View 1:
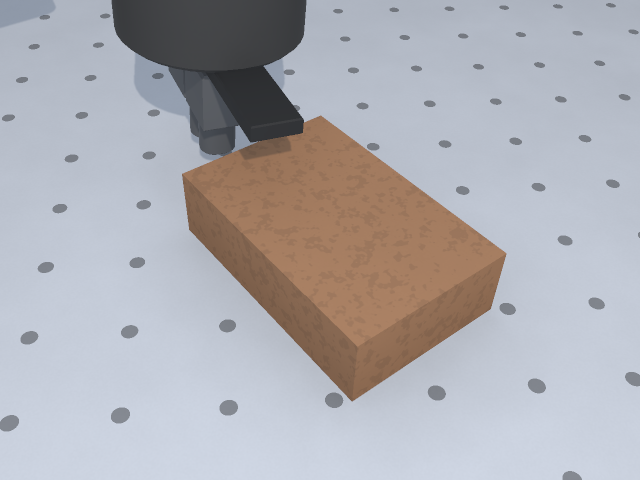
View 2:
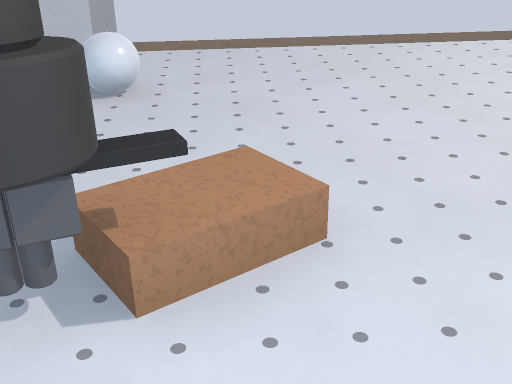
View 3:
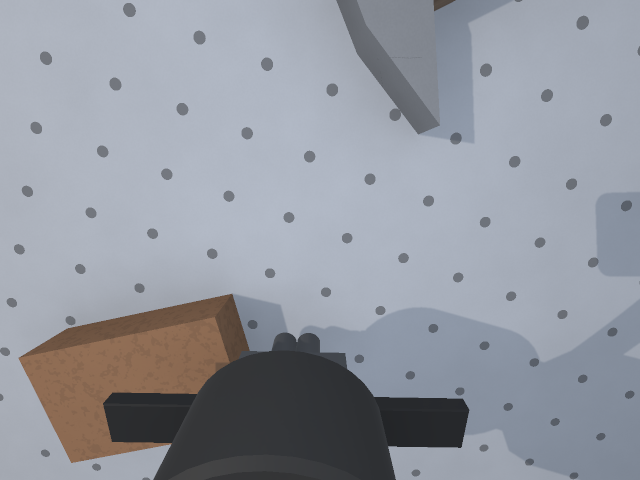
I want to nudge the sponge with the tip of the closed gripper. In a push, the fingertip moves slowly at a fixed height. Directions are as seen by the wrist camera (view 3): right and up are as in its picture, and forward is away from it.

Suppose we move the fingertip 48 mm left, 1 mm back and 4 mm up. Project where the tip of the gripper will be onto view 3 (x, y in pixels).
[205, 337]

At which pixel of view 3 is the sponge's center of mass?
[154, 375]

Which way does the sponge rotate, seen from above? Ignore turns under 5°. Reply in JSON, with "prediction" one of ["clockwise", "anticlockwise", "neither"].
{"prediction": "anticlockwise"}
